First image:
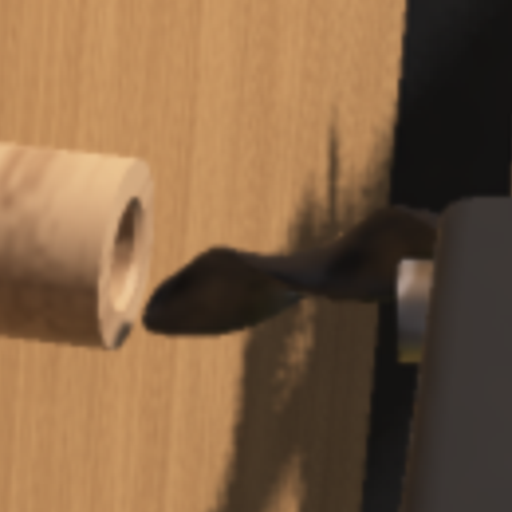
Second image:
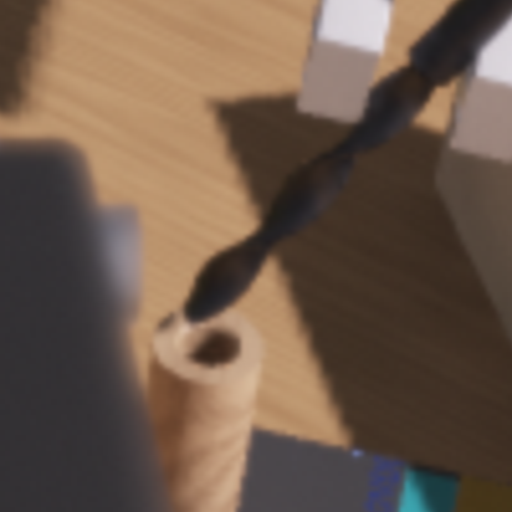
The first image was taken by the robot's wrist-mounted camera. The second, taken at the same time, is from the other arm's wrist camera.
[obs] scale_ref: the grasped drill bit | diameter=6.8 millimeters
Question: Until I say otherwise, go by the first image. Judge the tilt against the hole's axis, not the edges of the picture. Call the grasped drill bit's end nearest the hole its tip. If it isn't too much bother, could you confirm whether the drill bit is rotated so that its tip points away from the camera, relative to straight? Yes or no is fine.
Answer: Yes
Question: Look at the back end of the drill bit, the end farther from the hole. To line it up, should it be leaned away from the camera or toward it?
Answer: Away
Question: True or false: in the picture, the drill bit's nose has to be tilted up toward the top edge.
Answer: True
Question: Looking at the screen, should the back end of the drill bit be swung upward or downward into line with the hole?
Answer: downward
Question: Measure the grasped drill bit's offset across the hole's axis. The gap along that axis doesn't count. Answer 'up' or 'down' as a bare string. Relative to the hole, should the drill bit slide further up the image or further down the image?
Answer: up
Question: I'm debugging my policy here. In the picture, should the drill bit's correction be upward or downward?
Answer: Upward
